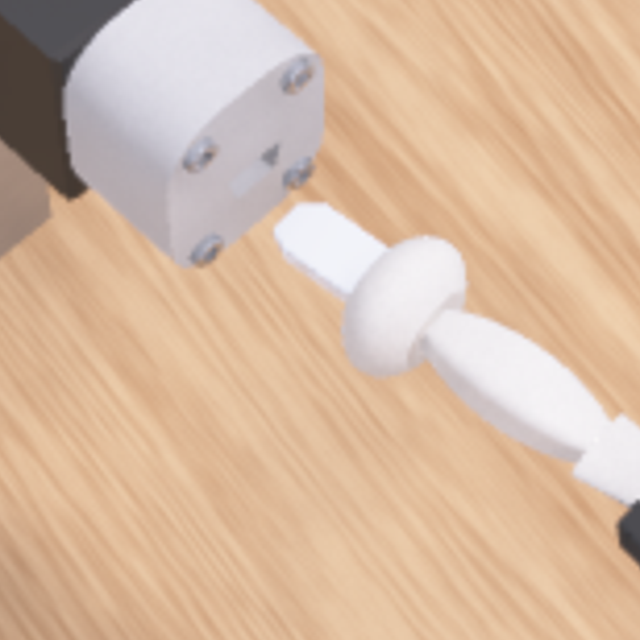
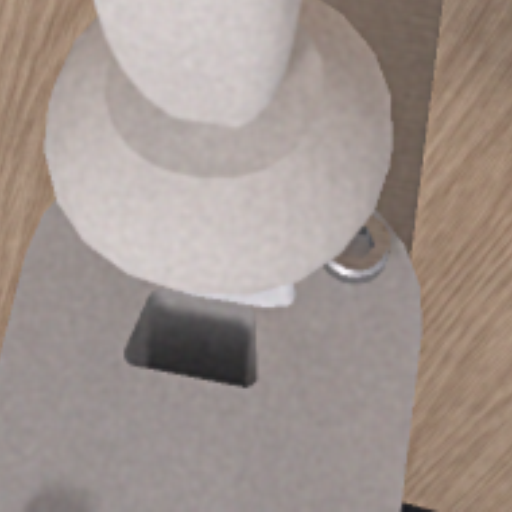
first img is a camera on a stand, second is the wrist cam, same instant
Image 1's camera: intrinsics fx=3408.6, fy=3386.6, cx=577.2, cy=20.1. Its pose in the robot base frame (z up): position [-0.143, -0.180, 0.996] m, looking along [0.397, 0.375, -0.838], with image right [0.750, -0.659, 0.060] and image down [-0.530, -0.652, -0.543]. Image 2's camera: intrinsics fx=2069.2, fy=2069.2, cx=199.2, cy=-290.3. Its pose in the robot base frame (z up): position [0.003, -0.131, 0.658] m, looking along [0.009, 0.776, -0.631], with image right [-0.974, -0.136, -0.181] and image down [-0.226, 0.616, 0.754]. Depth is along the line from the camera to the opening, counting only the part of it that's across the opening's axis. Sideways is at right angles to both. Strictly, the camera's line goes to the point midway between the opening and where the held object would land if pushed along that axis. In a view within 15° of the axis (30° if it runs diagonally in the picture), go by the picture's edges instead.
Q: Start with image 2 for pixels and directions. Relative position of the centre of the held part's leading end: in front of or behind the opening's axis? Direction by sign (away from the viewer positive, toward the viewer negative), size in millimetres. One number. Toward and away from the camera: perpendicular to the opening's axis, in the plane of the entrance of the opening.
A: 1.0
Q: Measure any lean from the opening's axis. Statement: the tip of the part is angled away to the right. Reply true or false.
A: true
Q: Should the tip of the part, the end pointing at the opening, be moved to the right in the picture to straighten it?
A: No
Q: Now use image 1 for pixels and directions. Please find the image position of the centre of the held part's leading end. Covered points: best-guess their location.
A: [286, 222]
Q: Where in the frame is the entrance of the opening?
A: [255, 172]
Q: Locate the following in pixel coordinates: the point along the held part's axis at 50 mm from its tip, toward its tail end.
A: [584, 434]
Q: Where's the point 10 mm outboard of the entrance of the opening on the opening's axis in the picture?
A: [307, 218]
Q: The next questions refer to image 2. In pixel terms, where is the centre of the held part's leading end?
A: [233, 276]
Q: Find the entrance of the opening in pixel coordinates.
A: [196, 335]
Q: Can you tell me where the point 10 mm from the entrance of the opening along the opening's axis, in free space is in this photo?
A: [202, 274]
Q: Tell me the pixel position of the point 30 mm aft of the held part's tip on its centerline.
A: [209, 41]
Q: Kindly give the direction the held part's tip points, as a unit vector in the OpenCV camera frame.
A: [0.06, 0.64, 0.77]
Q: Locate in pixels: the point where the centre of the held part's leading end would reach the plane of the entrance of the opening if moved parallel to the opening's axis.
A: [227, 325]
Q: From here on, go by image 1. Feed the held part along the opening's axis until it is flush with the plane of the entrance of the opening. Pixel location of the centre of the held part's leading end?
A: [244, 185]
